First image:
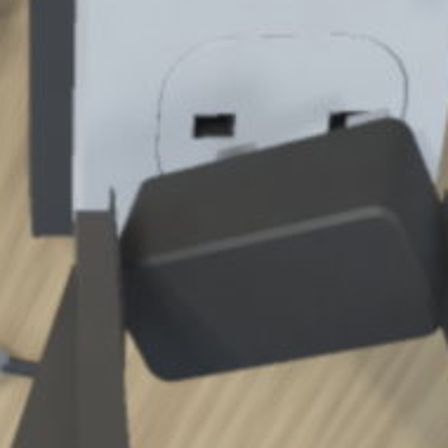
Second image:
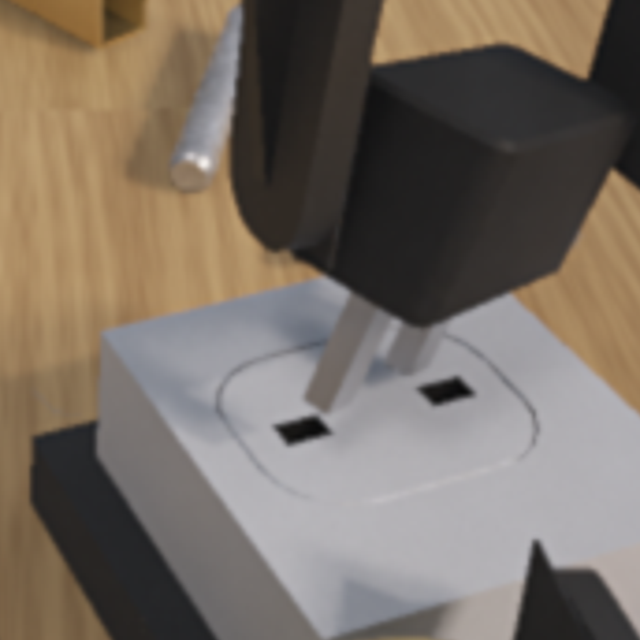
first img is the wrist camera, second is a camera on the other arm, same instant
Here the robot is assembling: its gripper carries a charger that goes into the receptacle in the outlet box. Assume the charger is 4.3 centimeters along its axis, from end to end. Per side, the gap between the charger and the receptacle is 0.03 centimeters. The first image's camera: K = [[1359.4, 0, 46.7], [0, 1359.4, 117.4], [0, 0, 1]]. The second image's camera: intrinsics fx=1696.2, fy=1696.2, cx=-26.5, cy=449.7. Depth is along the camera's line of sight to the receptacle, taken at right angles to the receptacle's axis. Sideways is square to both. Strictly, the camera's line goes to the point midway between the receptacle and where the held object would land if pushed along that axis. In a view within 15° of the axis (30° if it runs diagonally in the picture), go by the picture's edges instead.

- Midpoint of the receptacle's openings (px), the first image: [281, 124]
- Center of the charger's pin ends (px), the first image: [305, 138]
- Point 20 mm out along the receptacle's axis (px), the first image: [307, 192]
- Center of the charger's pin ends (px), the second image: [366, 385]
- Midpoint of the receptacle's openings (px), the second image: [375, 410]
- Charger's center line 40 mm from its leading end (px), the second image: [499, 107]
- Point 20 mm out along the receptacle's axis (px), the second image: [396, 288]
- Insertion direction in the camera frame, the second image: [0.02, 0.76, 0.65]
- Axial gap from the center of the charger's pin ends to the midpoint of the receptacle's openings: 5.6 mm
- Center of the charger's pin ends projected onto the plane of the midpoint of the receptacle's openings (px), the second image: [361, 418]
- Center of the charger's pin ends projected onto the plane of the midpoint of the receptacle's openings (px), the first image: [298, 120]

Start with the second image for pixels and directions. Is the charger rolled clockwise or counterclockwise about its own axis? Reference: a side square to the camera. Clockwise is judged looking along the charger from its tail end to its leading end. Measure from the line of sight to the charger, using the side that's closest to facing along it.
Clockwise

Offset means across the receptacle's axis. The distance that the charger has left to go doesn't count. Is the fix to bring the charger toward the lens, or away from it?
Away from the lens, 2.2 mm.

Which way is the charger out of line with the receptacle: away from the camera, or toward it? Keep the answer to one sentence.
It is out of line toward the camera.

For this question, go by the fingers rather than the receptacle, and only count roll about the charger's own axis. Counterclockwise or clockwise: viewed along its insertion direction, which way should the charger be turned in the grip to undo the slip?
It should be turned clockwise in the grip.

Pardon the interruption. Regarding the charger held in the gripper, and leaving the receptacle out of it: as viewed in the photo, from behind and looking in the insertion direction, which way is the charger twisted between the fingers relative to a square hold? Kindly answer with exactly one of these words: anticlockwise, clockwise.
anticlockwise

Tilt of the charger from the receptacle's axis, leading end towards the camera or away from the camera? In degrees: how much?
Towards, 13°

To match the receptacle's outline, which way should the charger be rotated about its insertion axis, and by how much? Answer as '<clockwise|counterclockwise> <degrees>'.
clockwise 27

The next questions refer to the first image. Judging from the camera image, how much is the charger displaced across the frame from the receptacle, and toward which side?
2.7 mm toward the right
